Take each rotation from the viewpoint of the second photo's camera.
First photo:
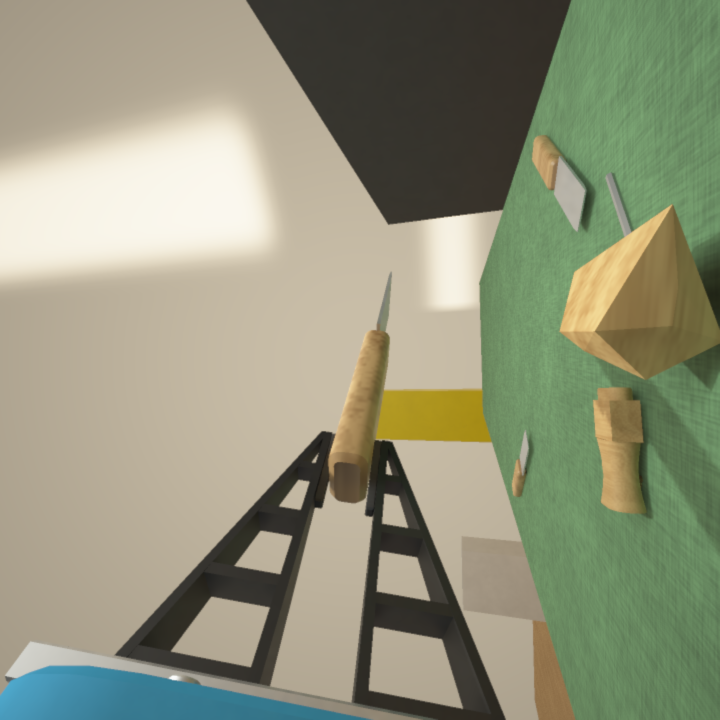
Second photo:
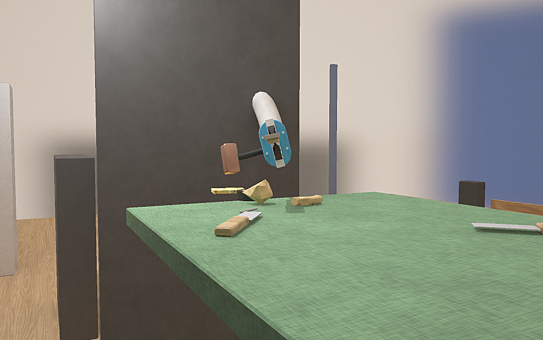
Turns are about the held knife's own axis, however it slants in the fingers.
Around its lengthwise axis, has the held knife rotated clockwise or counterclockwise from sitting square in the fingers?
clockwise
